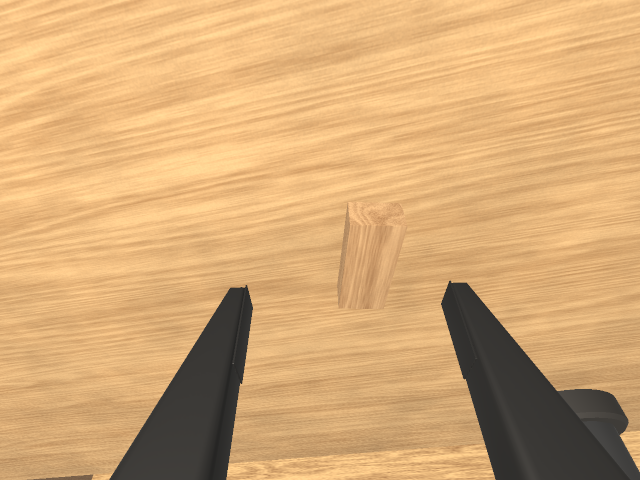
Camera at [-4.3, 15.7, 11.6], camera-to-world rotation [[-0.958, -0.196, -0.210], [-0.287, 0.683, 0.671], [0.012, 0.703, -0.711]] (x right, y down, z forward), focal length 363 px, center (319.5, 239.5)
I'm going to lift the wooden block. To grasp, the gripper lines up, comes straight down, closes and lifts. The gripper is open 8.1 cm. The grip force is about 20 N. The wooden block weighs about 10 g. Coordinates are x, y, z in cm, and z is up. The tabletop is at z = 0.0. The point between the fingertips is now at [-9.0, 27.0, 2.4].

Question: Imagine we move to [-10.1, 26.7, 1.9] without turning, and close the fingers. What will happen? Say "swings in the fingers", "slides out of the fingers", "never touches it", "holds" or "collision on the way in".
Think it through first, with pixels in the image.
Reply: Open fingertips: [280, 286] and [471, 282]
Their height above the table: 1.9 cm
Way in: clear.
Between the pads: nothing. They close 0.5 cm short of it.
Answer: never touches it

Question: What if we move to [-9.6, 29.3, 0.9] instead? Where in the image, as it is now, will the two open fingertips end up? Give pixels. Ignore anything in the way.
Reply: [260, 300] and [424, 296]

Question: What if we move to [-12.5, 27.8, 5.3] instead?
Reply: [327, 380] and [532, 376]

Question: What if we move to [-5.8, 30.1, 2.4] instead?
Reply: [169, 323] and [347, 319]
